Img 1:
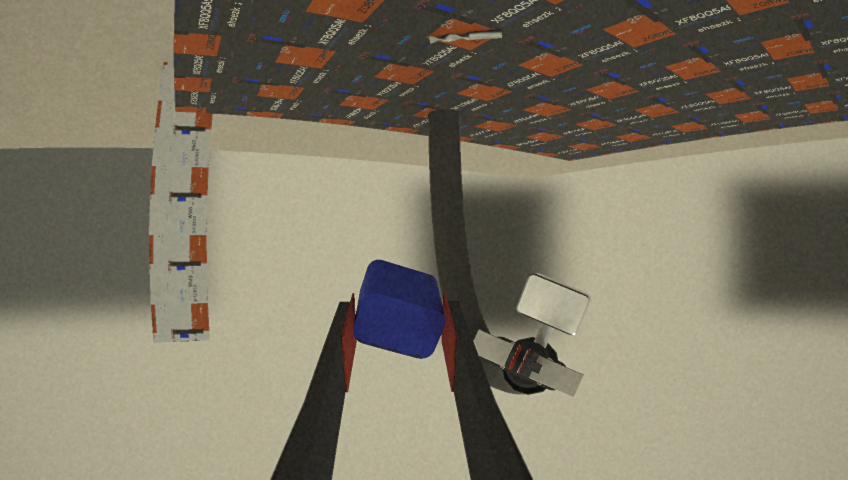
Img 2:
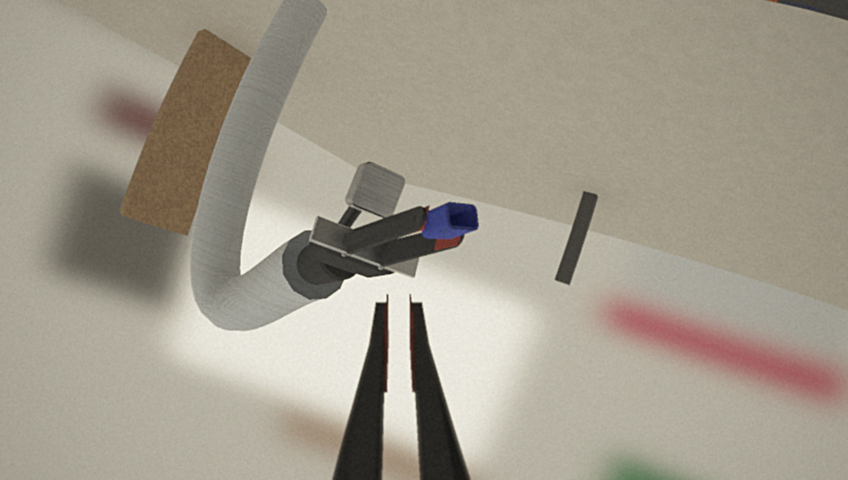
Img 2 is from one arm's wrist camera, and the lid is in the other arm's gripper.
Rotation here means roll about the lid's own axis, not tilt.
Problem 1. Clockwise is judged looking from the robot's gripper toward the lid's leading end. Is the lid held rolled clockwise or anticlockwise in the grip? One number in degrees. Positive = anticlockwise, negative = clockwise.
-18
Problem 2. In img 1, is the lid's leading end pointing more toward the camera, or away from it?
Away
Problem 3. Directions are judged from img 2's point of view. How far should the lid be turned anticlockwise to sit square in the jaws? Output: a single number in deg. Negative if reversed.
-18
